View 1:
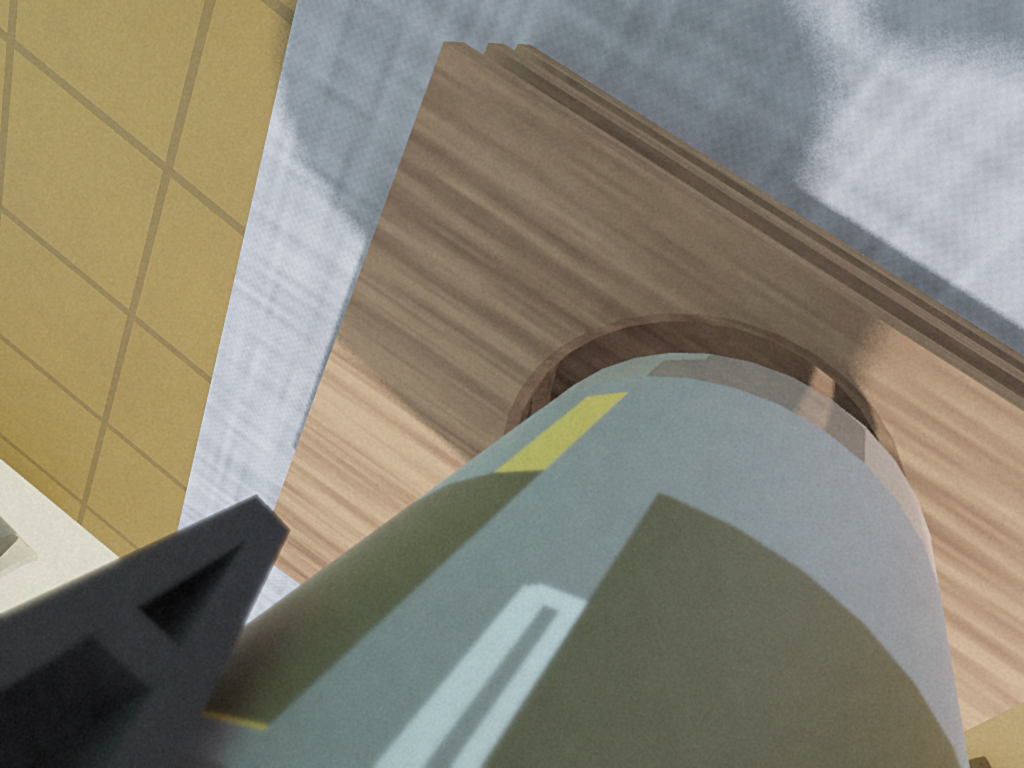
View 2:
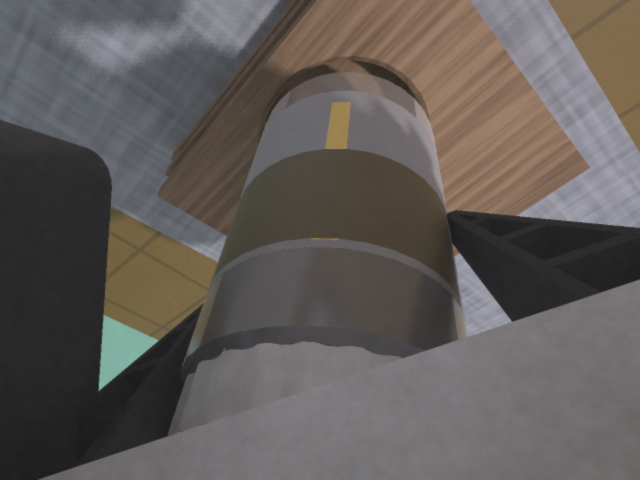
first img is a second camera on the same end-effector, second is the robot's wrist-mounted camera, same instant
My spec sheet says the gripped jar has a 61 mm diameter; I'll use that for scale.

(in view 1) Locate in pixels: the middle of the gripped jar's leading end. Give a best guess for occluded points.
(696, 543)

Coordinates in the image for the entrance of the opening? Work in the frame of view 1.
(681, 498)

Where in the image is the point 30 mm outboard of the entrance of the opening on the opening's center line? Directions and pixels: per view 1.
(646, 626)

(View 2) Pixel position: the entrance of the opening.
(344, 144)

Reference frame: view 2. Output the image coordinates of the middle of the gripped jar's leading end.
(347, 152)

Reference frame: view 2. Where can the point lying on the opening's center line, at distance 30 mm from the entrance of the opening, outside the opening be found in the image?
(353, 189)

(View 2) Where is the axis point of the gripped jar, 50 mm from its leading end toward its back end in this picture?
(338, 254)

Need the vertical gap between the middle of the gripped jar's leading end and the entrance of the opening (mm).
13 mm

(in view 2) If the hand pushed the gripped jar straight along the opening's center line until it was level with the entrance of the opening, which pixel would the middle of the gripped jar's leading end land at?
(343, 134)

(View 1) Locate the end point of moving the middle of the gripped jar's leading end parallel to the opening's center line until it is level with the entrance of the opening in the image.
(706, 496)

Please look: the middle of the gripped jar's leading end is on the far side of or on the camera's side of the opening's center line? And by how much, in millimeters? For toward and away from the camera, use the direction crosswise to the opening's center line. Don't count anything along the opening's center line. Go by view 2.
Camera's side, 4 mm

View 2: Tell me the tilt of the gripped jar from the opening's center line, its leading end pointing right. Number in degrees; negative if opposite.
10

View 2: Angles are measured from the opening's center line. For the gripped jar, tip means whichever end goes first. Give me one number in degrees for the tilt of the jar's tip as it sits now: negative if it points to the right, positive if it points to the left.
-10°

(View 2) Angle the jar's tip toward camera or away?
away

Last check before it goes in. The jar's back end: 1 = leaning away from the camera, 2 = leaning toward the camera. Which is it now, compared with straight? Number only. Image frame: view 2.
1

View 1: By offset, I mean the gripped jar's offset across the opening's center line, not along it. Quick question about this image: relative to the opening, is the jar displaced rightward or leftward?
It's displaced rightward.

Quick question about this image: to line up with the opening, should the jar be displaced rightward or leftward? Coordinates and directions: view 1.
It should be displaced leftward.
